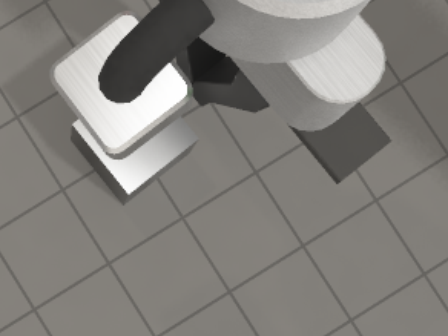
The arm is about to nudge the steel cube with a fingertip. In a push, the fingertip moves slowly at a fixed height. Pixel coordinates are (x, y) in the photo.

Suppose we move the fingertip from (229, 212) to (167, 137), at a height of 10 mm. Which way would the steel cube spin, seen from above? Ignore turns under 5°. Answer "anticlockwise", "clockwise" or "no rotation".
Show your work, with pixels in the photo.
In the photo, it goes mostly up.
The center of mass is at (132, 139).
The push's line passes right of the center of mass.
Pushing up, right of the center of mass, turns it counterclockwise.
Answer: anticlockwise
